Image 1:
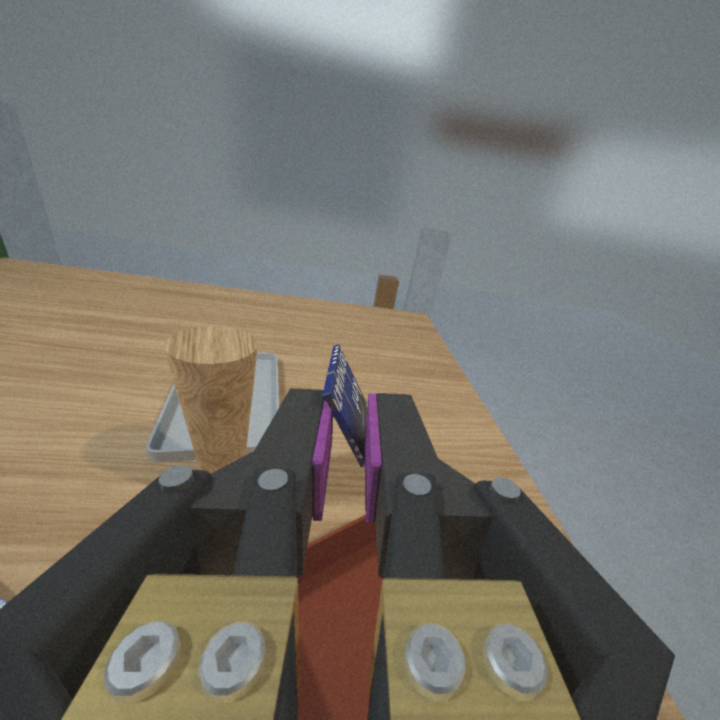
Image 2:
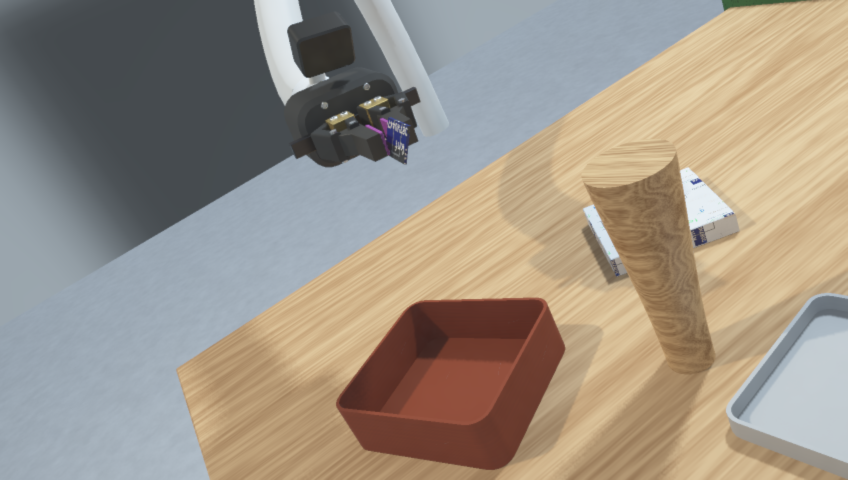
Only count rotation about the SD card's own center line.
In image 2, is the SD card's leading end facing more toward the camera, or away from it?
toward
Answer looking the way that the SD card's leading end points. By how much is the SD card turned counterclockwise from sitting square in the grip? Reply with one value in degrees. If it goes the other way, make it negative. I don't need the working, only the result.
25.8
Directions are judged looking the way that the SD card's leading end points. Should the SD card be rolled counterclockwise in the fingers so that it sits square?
no
